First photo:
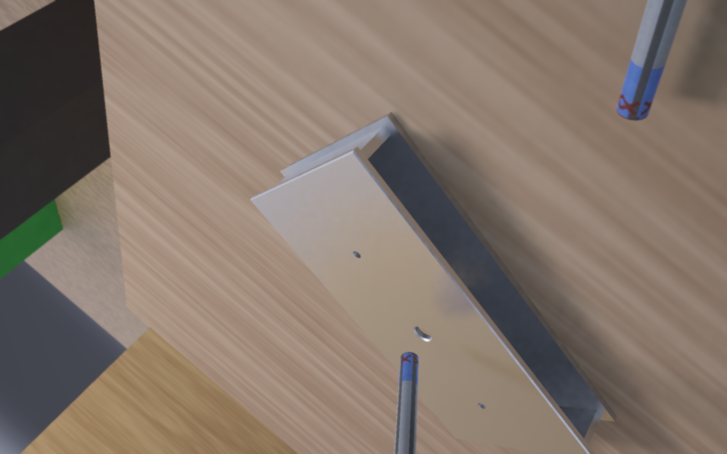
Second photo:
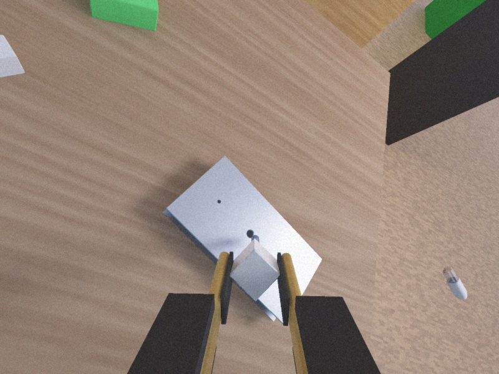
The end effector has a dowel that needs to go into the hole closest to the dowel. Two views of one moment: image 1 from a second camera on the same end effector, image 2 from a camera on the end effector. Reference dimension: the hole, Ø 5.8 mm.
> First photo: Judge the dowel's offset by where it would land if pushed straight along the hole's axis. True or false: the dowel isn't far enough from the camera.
True
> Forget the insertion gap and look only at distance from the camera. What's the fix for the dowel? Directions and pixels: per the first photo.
Move it away from the camera.
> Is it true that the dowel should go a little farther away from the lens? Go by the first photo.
Yes
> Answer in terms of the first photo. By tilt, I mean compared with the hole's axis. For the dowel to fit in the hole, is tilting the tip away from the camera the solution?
No
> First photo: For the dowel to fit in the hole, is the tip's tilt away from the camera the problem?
Yes
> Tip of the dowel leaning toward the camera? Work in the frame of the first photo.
No
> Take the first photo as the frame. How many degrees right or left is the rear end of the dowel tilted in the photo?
22.9° right.
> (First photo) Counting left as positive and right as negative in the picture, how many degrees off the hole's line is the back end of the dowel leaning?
-22.9°
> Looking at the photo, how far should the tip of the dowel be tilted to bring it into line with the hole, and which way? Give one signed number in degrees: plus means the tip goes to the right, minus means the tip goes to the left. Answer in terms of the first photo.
22.9°
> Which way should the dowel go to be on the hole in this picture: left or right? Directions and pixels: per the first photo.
left
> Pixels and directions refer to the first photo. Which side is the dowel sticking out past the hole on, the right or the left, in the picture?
right
